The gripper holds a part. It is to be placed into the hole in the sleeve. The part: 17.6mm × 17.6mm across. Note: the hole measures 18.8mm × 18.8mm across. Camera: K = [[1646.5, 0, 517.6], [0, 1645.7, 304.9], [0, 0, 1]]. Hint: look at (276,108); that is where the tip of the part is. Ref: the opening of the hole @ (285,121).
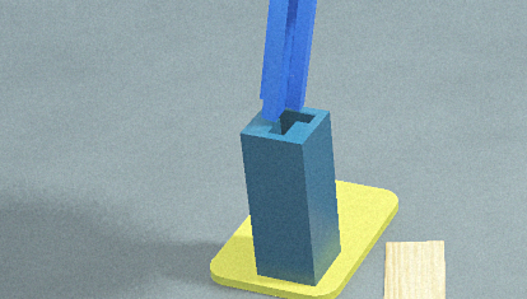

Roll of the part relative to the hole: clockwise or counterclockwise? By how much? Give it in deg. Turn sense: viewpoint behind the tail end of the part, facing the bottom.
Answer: Counterclockwise, 3 degrees
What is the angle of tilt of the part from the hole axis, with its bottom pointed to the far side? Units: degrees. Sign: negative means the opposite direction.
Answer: +6
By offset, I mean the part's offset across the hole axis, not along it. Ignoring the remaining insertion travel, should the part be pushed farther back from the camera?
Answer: No.
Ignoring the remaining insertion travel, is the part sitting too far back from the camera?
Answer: Yes.
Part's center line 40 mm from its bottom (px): (285,26)
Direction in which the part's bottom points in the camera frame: [-0.18, 0.74, 0.65]
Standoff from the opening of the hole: 2.8 mm
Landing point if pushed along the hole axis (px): (277,114)
